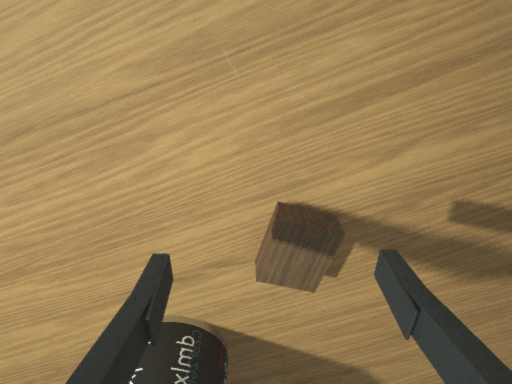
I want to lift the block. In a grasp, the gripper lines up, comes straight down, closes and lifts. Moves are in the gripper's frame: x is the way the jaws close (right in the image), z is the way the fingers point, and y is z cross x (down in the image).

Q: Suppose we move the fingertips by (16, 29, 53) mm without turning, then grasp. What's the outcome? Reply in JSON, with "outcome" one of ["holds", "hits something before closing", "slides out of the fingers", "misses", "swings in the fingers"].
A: {"outcome": "holds"}

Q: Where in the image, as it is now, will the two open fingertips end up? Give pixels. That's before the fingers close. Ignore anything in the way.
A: (226, 239) and (361, 236)

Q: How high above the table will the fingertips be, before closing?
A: 4 mm
